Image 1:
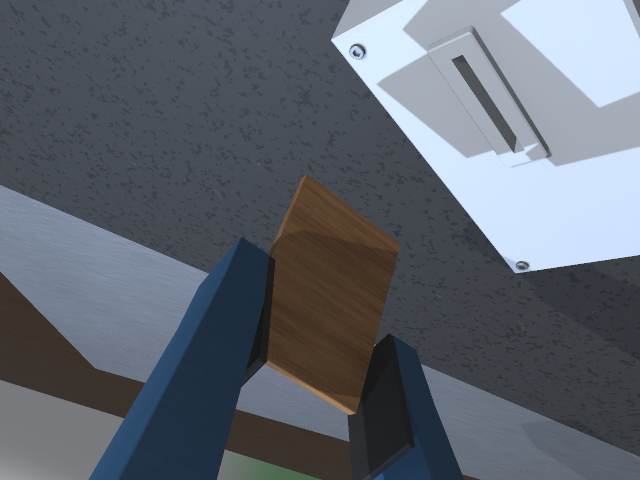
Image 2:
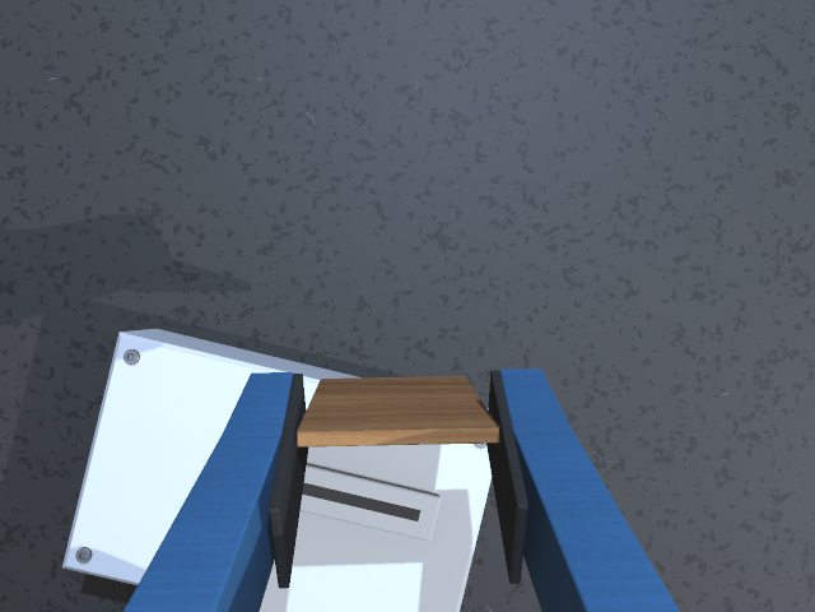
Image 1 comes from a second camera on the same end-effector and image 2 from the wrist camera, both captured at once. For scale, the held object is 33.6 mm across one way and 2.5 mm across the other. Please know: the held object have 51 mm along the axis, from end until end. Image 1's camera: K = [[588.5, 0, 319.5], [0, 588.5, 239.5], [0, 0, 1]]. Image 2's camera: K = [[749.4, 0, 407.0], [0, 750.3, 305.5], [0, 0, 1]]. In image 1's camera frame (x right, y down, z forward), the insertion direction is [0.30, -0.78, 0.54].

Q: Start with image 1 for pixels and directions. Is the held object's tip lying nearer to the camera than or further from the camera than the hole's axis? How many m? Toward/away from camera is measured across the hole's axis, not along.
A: Further, 0.0239 m

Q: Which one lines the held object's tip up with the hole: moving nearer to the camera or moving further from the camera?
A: Nearer

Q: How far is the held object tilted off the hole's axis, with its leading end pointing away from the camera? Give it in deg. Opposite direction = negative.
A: +4

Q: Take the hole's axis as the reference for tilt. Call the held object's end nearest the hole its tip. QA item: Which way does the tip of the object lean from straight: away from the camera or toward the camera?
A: The tip leans 4° away from the camera.

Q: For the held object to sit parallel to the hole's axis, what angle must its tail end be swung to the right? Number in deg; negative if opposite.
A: -1

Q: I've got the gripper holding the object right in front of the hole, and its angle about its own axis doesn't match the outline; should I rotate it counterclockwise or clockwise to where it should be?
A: Rotate it 14° clockwise.

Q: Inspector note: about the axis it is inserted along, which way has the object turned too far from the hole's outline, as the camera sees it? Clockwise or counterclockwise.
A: counterclockwise
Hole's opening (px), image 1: (489, 107)
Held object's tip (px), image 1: (352, 211)
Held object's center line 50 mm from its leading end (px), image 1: (297, 374)
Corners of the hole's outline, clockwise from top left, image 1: (451, 59), (462, 54), (525, 150), (514, 153)
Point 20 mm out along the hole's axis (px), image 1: (477, 162)
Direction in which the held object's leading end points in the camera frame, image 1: [0.28, -0.75, 0.61]
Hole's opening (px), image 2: (357, 501)
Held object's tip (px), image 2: (393, 382)
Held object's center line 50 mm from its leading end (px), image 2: (398, 435)
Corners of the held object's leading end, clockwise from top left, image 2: (320, 378), (464, 376), (464, 386), (320, 389)
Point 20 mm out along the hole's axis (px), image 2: (353, 522)
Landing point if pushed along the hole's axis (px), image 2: (393, 372)
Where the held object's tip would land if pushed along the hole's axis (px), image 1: (377, 143)

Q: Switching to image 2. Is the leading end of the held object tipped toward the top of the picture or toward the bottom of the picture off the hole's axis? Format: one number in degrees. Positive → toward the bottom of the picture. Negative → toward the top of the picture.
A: -4
